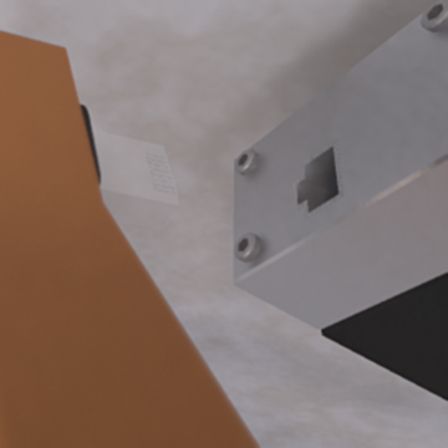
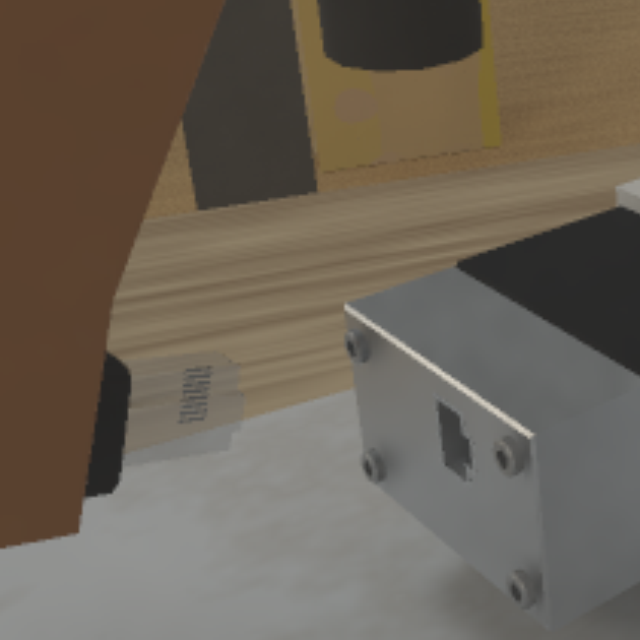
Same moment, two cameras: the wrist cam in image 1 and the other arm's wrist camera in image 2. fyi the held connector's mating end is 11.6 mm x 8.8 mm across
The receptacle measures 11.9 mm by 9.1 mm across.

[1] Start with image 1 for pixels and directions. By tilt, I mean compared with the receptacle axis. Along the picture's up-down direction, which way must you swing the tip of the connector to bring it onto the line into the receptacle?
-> Downward
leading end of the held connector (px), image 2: (224, 399)

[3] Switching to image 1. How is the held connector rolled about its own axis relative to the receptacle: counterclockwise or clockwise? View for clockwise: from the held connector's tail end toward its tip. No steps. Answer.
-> counterclockwise

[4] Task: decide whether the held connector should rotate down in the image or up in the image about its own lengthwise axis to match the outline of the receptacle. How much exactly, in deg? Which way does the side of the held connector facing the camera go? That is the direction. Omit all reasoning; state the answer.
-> 3° down
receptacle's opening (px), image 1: (321, 179)

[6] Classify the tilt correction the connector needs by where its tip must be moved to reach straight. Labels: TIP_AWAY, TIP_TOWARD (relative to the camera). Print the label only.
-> TIP_TOWARD

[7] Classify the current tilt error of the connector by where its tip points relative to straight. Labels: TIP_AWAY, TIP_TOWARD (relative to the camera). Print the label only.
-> TIP_AWAY

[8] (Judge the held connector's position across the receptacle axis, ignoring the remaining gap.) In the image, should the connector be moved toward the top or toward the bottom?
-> Top
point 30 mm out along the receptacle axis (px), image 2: (257, 525)
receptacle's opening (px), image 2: (452, 440)
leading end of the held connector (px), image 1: (161, 187)
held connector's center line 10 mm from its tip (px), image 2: (145, 410)
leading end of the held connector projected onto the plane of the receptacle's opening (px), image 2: (440, 320)
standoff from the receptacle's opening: 31.5 mm
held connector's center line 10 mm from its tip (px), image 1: (104, 174)
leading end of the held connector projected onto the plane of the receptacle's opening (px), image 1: (328, 276)

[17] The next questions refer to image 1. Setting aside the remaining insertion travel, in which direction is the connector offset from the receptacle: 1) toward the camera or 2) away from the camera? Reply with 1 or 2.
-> 1

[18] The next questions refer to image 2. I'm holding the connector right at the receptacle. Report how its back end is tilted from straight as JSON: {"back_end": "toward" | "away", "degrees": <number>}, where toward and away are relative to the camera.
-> {"back_end": "toward", "degrees": 12}
